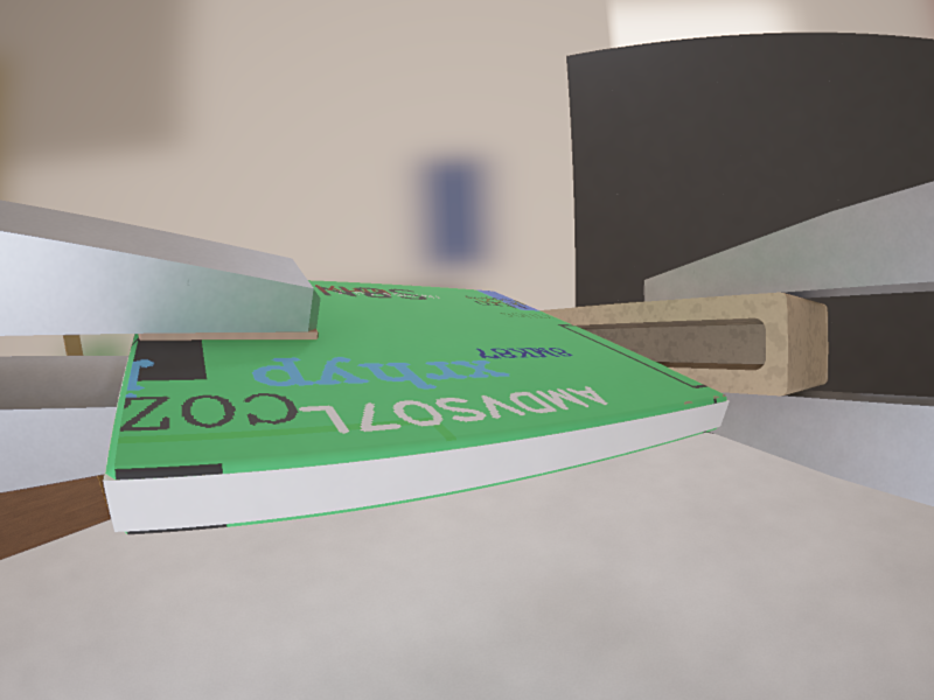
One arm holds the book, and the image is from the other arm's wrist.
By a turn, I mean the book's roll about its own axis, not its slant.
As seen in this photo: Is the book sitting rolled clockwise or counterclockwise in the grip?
counterclockwise
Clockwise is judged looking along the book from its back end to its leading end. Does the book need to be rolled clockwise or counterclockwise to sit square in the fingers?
clockwise
